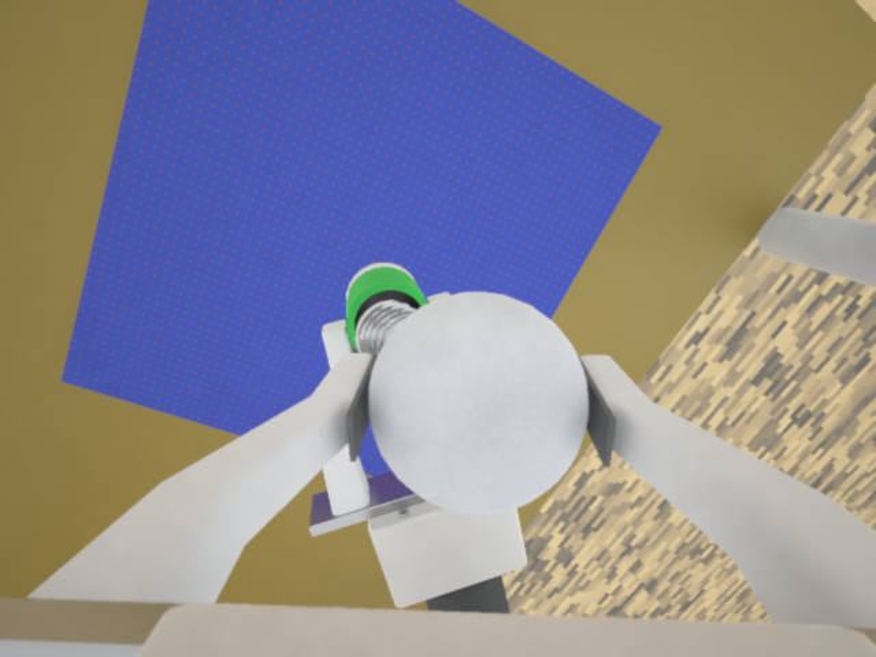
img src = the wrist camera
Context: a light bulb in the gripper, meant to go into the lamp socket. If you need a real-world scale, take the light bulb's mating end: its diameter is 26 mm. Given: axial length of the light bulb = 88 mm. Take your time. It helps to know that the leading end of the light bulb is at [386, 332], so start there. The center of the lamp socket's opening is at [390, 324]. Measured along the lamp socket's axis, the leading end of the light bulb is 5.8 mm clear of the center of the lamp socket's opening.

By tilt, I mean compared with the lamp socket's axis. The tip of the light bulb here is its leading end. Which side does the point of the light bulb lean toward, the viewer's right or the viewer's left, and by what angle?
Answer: The viewer's left, 19°

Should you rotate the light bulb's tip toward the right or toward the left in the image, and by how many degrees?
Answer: Toward the right, 19°

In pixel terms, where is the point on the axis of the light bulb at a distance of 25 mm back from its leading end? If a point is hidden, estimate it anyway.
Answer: [417, 355]

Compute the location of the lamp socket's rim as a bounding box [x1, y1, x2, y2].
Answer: [354, 290, 425, 356]

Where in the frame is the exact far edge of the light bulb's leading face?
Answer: [392, 359]

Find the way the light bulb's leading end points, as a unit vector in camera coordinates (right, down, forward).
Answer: [-0.50, -0.30, 0.81]

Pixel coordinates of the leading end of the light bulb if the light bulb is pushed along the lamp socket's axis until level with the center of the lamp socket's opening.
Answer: [384, 326]

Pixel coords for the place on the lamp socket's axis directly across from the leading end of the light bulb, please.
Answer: [391, 329]
